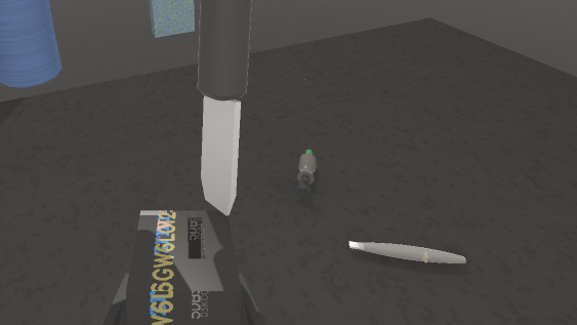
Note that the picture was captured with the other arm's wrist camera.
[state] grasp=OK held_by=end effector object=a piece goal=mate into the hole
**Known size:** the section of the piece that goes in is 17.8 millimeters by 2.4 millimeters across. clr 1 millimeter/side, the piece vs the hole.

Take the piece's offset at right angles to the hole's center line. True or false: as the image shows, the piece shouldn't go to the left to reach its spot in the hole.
False

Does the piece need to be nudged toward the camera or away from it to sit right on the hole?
Toward it

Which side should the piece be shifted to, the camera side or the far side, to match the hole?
The camera side, 16.3 mm.

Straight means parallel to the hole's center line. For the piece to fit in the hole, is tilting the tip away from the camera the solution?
Yes

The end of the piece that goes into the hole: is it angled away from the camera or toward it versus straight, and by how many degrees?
Toward the camera, 4°

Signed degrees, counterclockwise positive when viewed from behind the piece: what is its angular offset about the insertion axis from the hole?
+31

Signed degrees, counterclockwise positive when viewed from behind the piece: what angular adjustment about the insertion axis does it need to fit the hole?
-31
